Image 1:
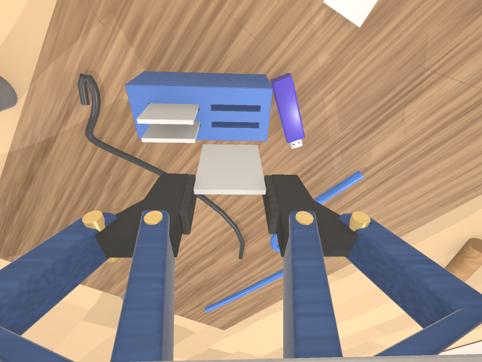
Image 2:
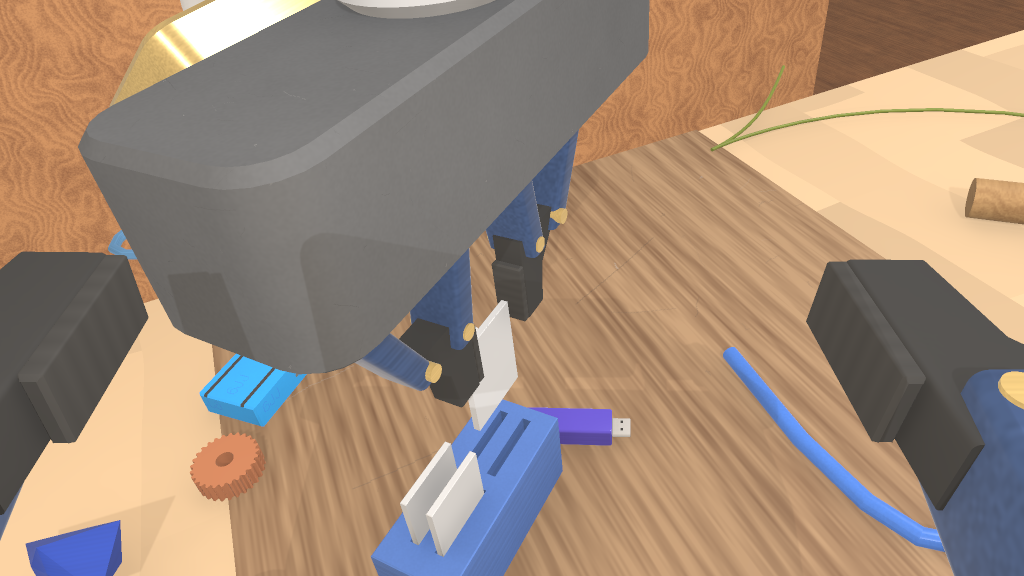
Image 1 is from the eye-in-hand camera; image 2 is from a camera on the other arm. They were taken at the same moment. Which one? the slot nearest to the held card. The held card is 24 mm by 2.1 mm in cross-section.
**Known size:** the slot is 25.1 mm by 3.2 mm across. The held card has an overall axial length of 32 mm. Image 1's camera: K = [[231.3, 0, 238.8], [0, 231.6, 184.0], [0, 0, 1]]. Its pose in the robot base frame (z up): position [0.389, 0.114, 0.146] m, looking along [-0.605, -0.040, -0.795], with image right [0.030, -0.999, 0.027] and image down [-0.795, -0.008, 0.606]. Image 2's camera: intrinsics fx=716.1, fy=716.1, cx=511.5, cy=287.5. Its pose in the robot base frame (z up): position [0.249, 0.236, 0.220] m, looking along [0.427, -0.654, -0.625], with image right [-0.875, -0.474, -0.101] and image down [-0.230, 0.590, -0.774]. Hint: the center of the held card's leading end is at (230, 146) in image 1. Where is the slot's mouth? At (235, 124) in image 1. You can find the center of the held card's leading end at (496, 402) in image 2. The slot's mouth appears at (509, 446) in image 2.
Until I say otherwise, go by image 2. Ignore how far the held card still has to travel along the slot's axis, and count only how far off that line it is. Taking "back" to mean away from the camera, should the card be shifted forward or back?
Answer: back
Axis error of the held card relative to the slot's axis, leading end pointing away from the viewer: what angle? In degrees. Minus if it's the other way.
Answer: 0
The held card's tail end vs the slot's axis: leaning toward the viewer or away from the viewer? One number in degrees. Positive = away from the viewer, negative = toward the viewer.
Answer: 0
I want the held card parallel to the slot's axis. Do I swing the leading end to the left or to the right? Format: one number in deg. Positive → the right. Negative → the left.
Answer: 0
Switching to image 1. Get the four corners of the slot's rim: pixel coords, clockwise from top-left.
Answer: (211, 121), (259, 122), (258, 128), (211, 127)
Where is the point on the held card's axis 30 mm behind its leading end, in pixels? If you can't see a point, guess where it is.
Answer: (230, 188)
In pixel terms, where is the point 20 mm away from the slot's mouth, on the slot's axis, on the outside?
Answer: (235, 142)
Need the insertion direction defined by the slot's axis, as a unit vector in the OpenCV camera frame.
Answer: [-0.03, -0.61, 0.79]
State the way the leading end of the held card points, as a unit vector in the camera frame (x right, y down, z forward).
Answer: [-0.03, -0.61, 0.79]
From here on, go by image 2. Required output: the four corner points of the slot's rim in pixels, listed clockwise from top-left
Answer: (522, 418), (530, 421), (495, 476), (486, 473)
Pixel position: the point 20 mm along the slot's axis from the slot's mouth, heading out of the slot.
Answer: (502, 406)
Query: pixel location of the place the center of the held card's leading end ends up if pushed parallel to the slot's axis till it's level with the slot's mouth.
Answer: (505, 451)
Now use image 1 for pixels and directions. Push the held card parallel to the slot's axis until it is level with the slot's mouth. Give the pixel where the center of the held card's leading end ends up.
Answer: (230, 124)
